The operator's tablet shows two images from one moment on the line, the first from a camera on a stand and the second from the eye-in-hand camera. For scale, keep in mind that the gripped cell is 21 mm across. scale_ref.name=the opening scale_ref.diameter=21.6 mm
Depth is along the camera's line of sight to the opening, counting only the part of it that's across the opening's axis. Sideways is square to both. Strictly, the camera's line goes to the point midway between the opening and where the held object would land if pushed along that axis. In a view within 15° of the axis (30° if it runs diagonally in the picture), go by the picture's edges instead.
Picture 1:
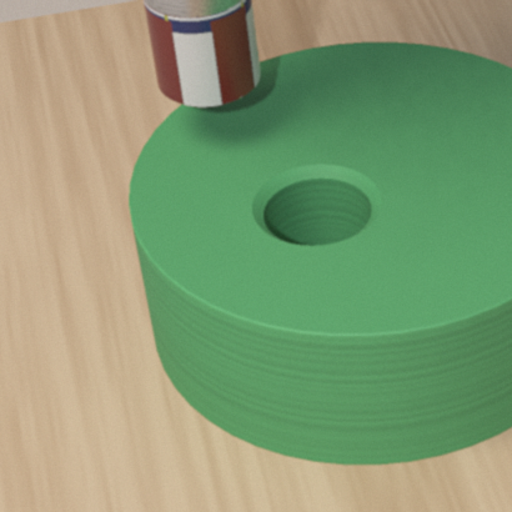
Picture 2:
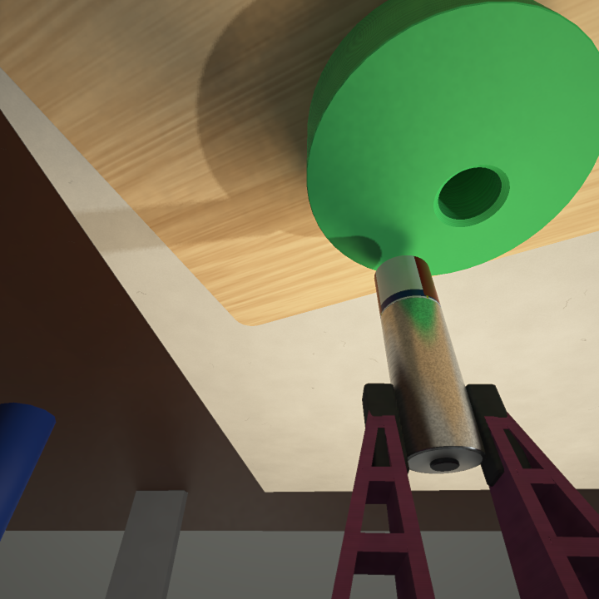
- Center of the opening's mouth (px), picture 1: (316, 203)
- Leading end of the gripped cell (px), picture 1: (209, 78)
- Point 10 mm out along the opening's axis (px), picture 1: (312, 163)
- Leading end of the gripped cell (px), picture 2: (401, 274)
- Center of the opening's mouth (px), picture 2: (470, 198)
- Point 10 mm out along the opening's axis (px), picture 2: (479, 214)
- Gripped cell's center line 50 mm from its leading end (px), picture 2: (428, 392)
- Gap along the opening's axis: 0.0130 m
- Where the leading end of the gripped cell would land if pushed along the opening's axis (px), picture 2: (396, 252)
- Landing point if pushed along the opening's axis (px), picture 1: (216, 129)
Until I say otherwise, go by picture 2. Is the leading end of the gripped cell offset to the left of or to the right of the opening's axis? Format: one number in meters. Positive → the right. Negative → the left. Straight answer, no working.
-0.0313
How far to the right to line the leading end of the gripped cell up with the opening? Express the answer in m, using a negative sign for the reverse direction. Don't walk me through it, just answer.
+0.0313
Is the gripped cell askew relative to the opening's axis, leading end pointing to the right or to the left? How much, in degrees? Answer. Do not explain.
0°
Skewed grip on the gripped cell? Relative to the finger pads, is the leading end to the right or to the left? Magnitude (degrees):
0°
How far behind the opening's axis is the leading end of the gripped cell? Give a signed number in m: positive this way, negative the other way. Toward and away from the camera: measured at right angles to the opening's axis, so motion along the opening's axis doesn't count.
+0.0127
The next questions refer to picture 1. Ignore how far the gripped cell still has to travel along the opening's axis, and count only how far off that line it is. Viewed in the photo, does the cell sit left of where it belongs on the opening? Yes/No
Yes
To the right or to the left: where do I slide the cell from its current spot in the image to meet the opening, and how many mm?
To the right, 18.3 mm
